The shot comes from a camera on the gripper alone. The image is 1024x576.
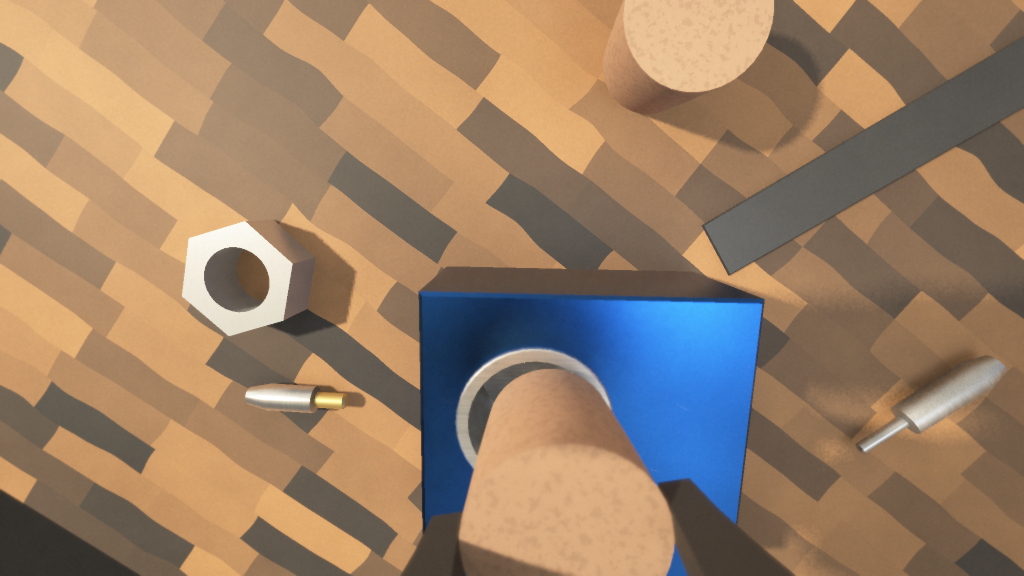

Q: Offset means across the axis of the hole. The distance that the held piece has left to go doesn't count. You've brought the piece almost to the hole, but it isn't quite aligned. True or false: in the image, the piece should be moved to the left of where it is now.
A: True
